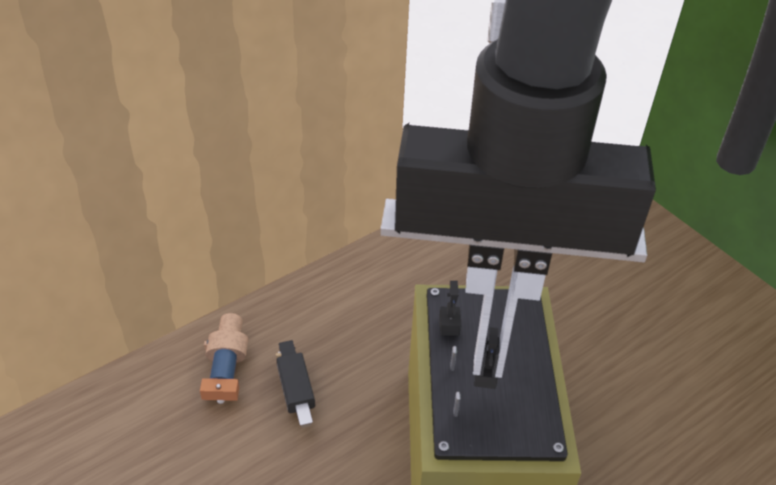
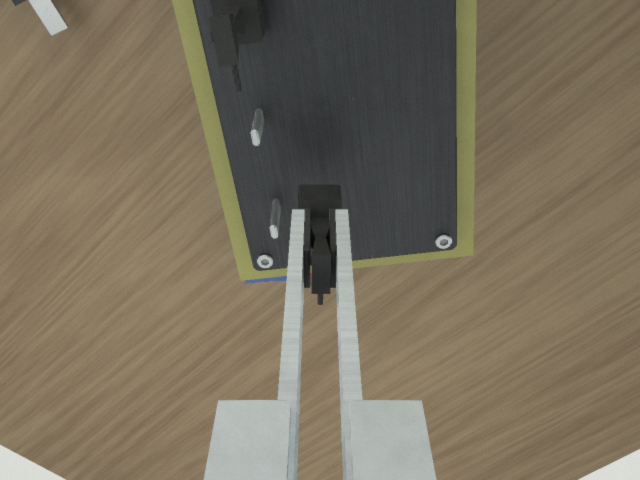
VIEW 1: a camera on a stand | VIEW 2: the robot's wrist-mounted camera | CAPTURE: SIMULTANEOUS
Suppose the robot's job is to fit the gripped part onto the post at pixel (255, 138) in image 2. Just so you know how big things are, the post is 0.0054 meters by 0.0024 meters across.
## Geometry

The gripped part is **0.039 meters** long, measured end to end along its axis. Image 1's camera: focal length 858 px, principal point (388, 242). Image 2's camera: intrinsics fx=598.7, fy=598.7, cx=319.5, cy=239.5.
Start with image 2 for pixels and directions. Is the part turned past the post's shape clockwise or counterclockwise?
clockwise
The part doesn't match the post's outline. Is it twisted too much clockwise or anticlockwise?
clockwise
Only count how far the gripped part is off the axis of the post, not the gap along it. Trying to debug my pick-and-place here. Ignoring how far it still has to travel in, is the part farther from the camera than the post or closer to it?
Farther
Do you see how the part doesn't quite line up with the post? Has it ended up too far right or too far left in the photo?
It's ended up too far right.
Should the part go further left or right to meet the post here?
left
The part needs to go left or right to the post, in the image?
Left
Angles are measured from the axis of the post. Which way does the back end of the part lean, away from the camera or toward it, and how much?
Toward the camera, 2 degrees.
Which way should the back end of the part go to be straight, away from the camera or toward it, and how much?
Away from the camera, 2 degrees.
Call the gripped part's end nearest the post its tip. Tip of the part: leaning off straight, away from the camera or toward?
Away
